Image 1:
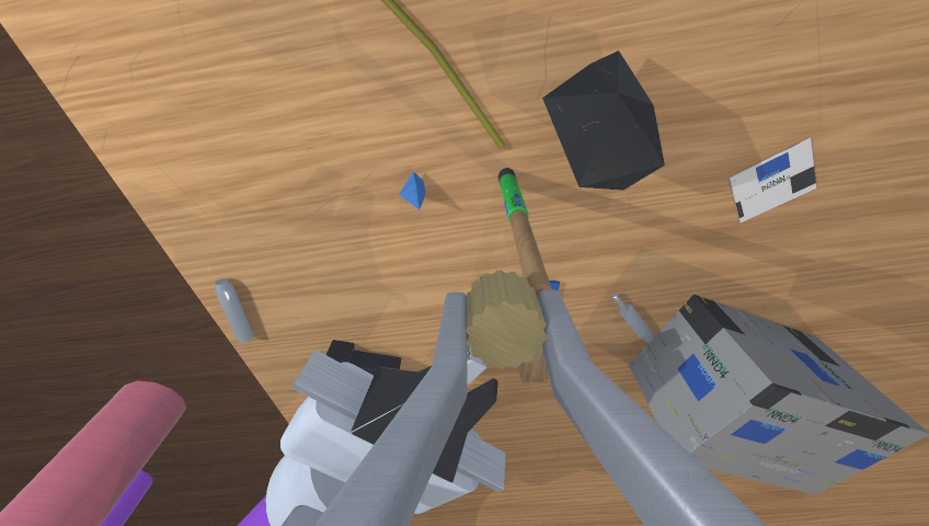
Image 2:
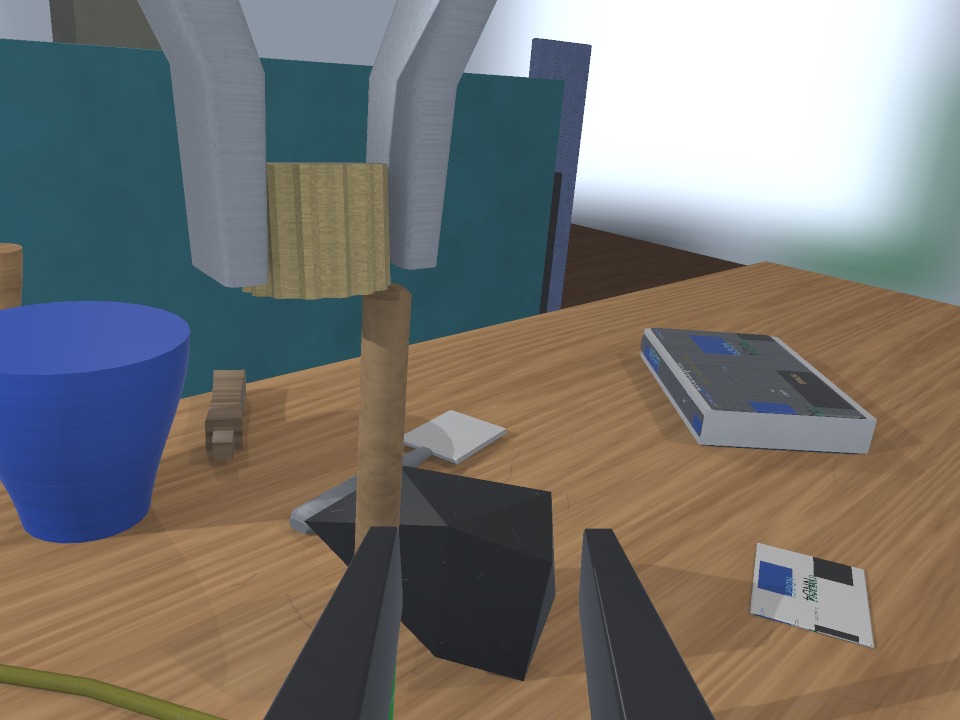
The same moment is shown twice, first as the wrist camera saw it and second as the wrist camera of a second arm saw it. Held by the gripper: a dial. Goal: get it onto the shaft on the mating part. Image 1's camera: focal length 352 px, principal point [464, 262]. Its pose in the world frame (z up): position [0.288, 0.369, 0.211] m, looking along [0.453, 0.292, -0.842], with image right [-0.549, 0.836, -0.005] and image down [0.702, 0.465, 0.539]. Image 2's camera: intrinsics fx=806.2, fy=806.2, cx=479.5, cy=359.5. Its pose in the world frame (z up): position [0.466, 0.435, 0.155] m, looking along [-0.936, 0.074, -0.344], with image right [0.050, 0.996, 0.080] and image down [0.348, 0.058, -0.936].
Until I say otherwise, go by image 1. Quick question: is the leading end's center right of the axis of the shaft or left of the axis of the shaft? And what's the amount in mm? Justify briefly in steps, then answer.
Leading end at [500, 301], shaft at [540, 295]
Gap along the axis ≈ 1.6 mm
Pushed straight on, it lands at [500, 298]
Its miss has a component of 40.2 px left
Scale that way ≈ 3.07 px/mm
Offset = 40.2 / 3.07 = 13.1 mm
Final answer: left, 13.1 mm
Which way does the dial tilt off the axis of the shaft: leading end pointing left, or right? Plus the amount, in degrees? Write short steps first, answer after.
Leading end at [500, 301]
10 mm back along its center line: [503, 318]
If it were straight, that would be at [503, 322]
The difference has a component of 0.9 px right
At about 3.33 px/mm, that's 0.9 / 3.33 = 0.3 mm
Its tail end leans asin(0.3 / 10) = 2° that way, so its leading end points left
Final answer: left, 2°
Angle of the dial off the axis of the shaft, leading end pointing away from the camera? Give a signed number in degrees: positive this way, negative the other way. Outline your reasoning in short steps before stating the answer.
If it were straight, the dial would be seen about 39° from end-on
It's seen about 32° from end-on
Its tail end leans 39 - 32 = 7° toward the camera, so its leading end points away from the camera
Final answer: 7
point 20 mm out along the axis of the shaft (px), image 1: [553, 340]
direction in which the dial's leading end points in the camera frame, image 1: [0.01, -0.43, 0.90]
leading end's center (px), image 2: [317, 286]
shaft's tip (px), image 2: [387, 287]
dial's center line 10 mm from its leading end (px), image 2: [314, 222]
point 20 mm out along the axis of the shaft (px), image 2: [392, 165]
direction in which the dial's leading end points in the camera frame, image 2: [0.00, 0.97, 0.25]
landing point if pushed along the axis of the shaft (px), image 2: [317, 296]
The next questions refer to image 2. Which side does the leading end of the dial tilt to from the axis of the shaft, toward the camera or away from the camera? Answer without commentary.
toward
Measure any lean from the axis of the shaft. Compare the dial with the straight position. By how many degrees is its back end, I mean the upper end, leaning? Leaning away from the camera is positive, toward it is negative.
+6°
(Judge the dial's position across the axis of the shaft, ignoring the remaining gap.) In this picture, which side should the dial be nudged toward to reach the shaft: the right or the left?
It should be nudged toward the right.
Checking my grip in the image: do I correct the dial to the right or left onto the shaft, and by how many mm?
Right, 11.2 mm
